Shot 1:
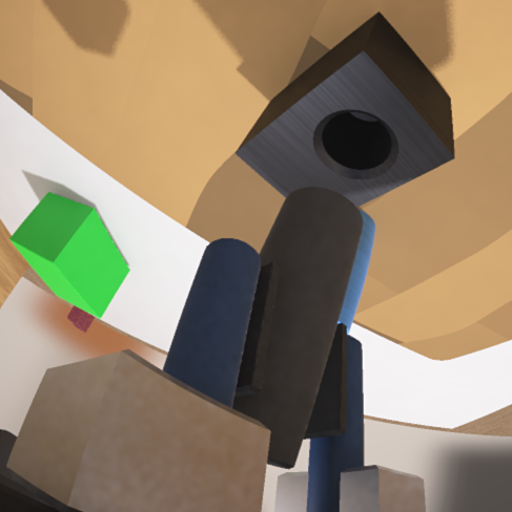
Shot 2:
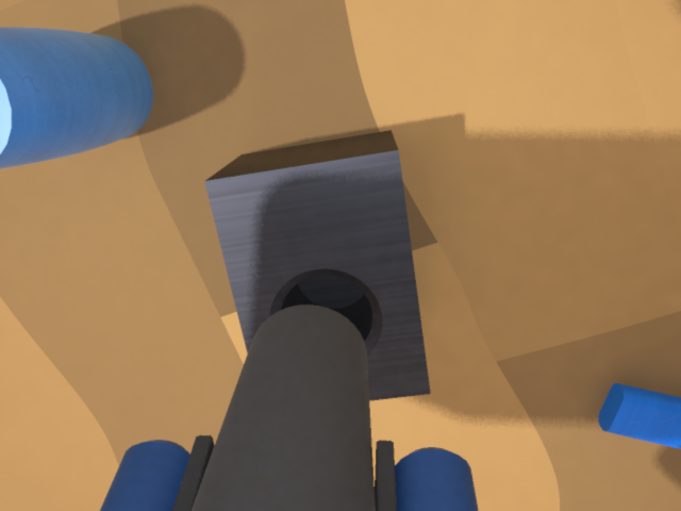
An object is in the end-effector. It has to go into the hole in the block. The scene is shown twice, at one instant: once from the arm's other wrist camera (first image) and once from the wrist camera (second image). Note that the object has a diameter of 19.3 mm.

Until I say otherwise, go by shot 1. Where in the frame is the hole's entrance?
(355, 146)

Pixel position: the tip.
(322, 218)

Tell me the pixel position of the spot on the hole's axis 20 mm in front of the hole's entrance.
(339, 198)

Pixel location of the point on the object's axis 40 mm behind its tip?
(262, 380)

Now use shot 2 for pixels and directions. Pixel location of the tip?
(308, 358)

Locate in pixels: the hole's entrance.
(325, 321)

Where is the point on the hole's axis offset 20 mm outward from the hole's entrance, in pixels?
(317, 373)

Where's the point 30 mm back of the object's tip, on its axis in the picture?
(288, 493)

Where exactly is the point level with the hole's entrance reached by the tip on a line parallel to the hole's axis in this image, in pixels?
(320, 300)

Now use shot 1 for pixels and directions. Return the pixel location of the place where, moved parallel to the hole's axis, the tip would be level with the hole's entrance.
(342, 155)

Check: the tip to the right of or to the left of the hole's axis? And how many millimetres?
Left, 2.5 mm

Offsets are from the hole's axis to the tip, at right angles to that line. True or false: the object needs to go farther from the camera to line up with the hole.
False

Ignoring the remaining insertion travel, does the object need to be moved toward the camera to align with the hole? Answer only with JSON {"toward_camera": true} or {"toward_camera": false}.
{"toward_camera": true}

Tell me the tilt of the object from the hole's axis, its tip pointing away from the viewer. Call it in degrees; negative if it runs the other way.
1

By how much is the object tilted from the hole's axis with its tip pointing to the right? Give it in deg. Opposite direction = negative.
1

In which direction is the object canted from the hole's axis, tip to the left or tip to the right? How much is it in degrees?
Right, 1 degree

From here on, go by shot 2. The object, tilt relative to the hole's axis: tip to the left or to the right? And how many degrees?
Left, 1 degree
